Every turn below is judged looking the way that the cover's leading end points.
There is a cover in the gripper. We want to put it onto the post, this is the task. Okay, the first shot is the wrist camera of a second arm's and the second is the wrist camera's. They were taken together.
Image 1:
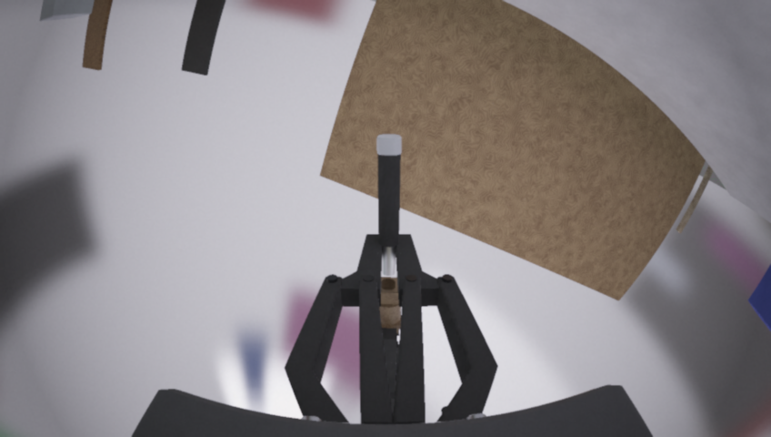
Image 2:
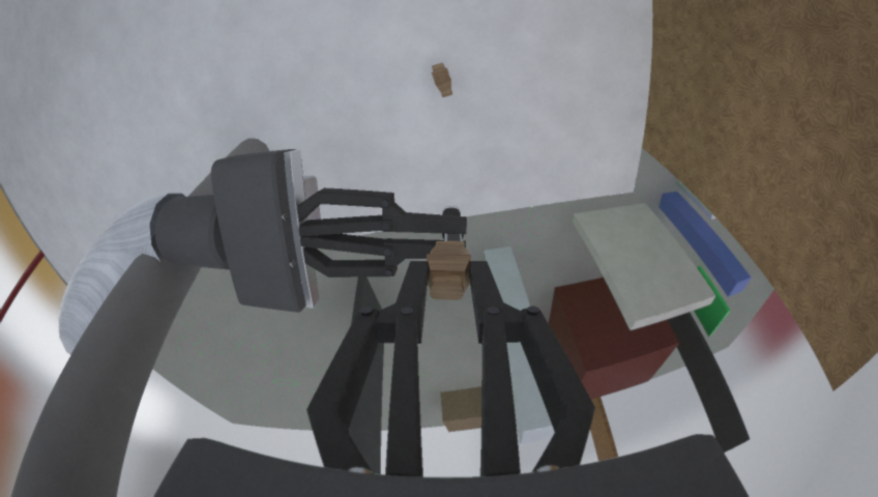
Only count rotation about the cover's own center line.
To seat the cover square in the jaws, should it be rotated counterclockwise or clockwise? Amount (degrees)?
0°
